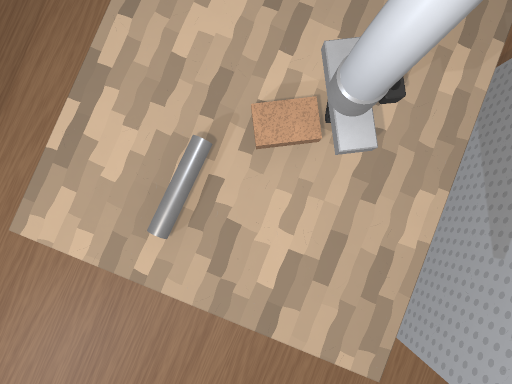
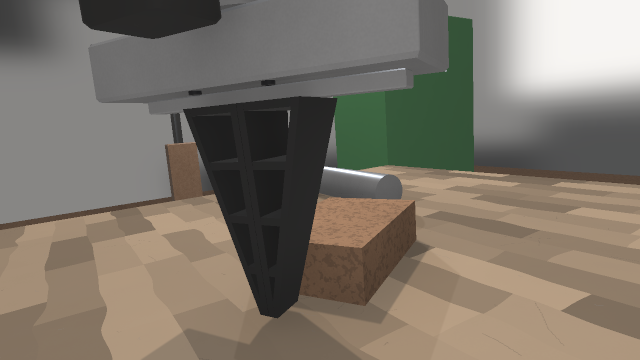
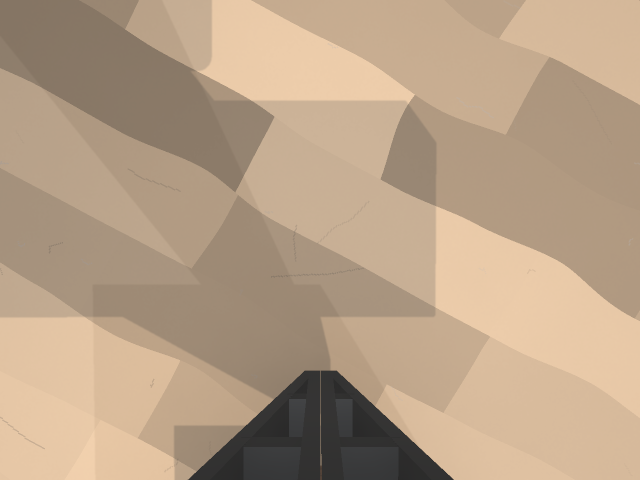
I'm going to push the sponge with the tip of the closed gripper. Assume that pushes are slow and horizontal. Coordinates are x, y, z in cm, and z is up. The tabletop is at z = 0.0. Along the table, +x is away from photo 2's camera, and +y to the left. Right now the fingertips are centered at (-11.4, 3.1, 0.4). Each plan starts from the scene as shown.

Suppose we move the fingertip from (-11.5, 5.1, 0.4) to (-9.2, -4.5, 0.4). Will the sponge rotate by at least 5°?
Yes

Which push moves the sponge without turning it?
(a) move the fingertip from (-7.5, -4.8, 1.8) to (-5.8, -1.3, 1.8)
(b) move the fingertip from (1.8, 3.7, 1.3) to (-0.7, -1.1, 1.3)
(a)

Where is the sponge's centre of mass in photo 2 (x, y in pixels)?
(343, 238)
